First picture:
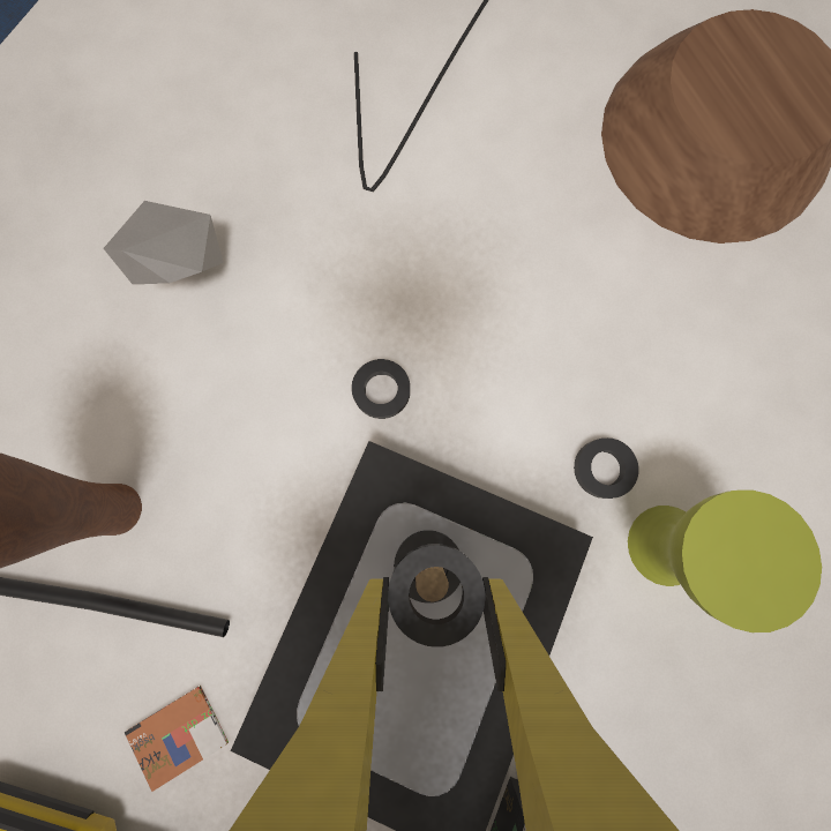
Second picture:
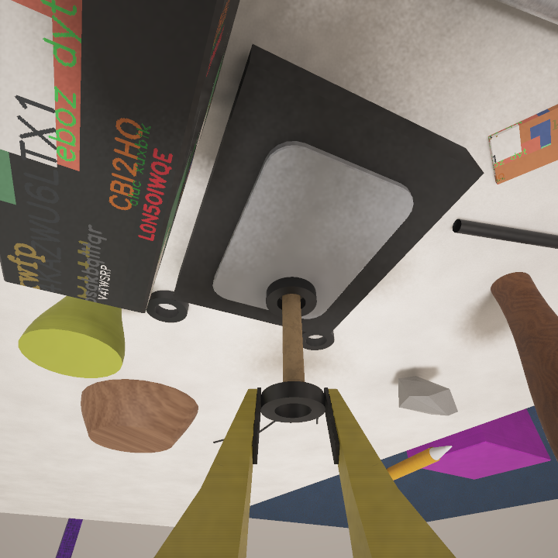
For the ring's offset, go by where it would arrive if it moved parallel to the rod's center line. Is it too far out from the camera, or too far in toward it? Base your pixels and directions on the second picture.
Too far in toward the camera, 1 mm.

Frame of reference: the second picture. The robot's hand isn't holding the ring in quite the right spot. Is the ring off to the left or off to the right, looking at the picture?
It's off to the left.
